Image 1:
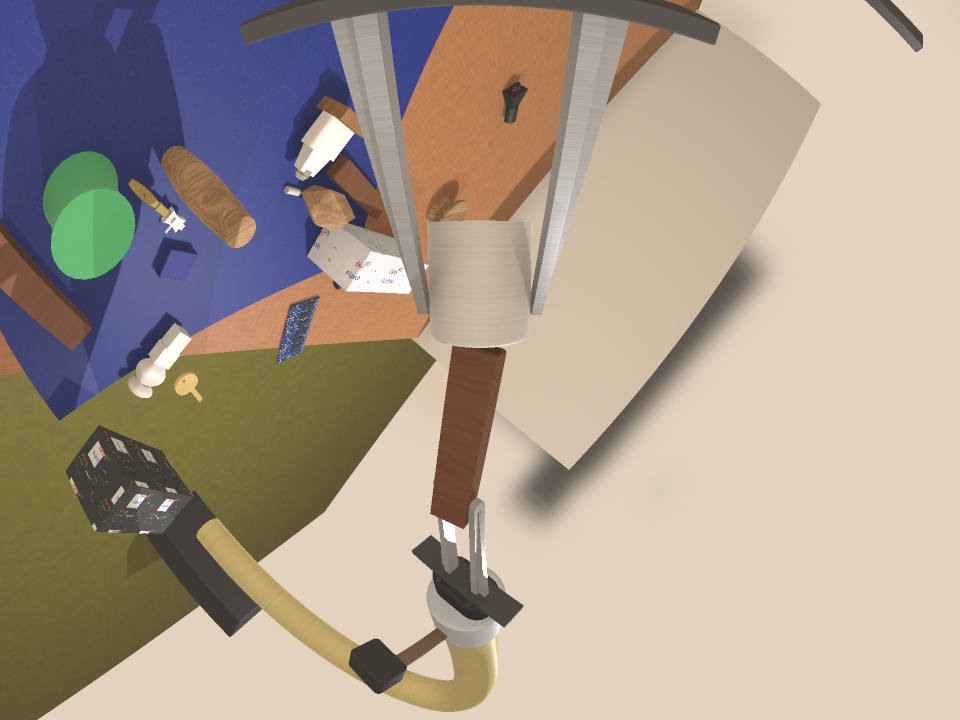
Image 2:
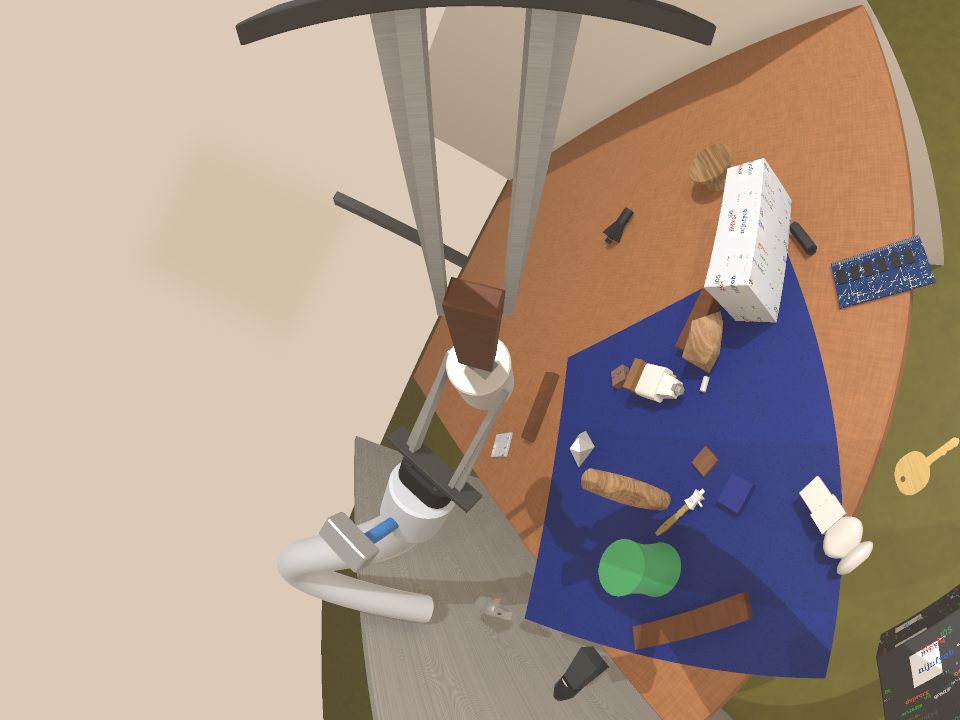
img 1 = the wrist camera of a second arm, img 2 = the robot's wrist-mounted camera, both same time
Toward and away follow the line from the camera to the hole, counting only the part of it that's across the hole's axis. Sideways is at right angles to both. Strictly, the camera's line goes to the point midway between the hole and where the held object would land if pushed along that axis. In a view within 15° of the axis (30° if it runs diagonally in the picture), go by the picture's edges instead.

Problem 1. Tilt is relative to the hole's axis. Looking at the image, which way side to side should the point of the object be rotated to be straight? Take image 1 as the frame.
Left
